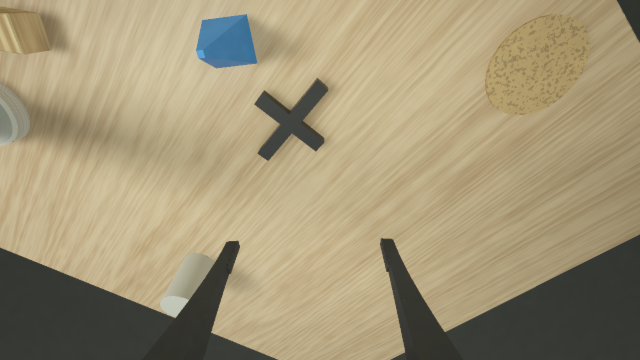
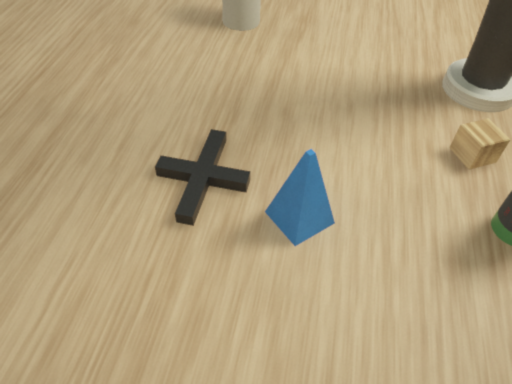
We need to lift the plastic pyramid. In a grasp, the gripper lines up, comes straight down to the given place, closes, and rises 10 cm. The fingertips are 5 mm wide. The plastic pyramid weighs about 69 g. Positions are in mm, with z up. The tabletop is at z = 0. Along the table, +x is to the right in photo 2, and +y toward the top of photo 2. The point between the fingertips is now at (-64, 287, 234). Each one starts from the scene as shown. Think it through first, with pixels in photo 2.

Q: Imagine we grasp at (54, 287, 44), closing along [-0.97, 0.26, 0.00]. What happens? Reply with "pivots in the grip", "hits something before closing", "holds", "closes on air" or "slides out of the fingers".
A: Open fingertips: (270, 168) and (345, 184)
Their height above the table: 44 mm
Way in: clear.
The fingers overlap it by 22 mm from their tips.
They meet a corner or a slope.
That's too steep for friction to hold.
Answer: slides out of the fingers

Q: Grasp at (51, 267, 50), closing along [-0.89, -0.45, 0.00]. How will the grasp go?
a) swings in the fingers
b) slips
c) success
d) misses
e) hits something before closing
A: Open fingertips: (272, 202) and (340, 176)
Their height above the table: 50 mm
Way in: clear.
The fingers overlap it by 29 mm from their tips.
Width at the pads: 23 mm
Once gripped, the pads press on it about 15° from head-on.
Weight: about 69 g
Center of mass: (302, 201), 7 mm horizontally from the middle of where it's gripped
The pads can hold that.
Answer: c
